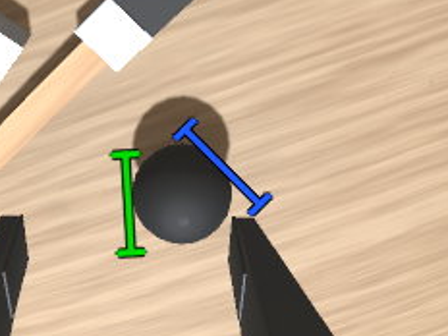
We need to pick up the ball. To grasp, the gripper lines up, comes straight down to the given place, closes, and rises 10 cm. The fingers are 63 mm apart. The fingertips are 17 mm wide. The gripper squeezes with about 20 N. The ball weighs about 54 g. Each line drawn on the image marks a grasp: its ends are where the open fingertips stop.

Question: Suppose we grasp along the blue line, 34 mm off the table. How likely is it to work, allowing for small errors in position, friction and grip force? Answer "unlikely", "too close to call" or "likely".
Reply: unlikely
